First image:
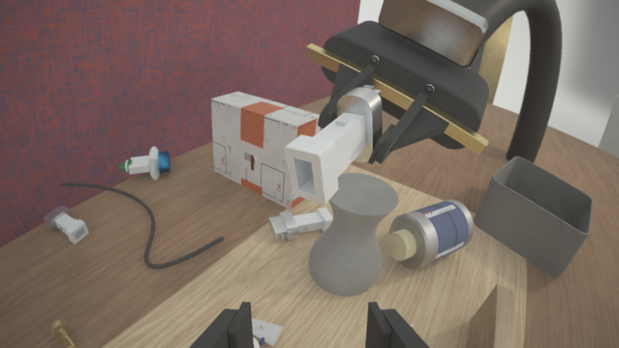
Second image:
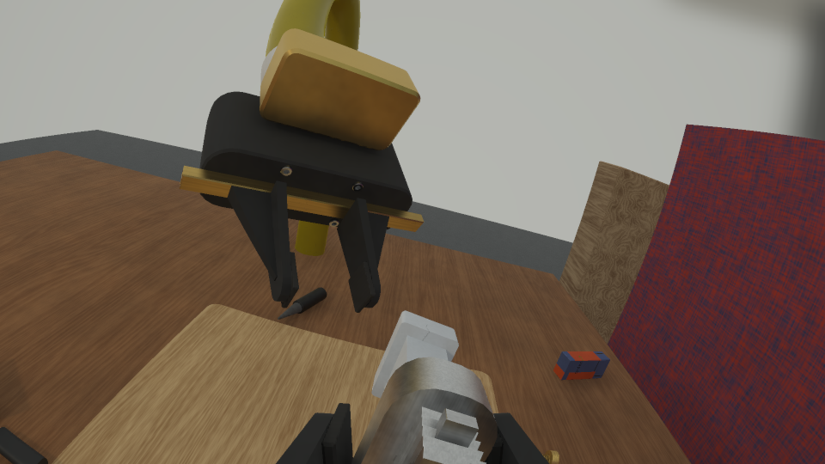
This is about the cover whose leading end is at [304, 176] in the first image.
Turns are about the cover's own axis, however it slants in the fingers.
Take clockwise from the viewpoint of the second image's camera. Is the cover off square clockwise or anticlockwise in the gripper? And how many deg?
22° clockwise

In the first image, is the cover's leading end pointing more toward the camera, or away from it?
toward
